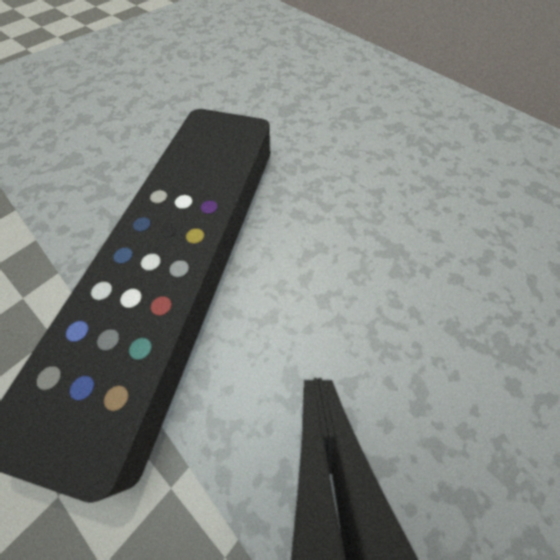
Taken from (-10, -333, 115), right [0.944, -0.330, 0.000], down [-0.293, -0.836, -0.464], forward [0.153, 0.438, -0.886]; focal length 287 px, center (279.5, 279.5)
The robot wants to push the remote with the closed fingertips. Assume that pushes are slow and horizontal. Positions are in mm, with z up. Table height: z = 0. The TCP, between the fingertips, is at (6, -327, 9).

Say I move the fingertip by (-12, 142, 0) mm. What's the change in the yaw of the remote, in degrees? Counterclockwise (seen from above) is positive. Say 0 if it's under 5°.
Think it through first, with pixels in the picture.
The push goes from (316, 393) to (197, 142).
In the picture, it goes mostly up.
The center of mass is at (171, 250).
The push's line passes right of the center of mass.
Pushing up, right of the center of mass, turns it counterclockwise.
Answer: 22
